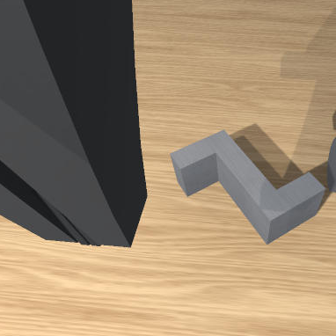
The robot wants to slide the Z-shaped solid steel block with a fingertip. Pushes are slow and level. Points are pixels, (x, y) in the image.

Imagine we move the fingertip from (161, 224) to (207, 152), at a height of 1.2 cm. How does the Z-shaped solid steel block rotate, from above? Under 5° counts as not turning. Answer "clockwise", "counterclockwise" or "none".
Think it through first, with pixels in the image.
In the image, it goes mostly up.
The center of mass is at (244, 185).
The push's line passes left of the center of mass.
Pushing up, left of the center of mass, turns it clockwise.
Answer: clockwise
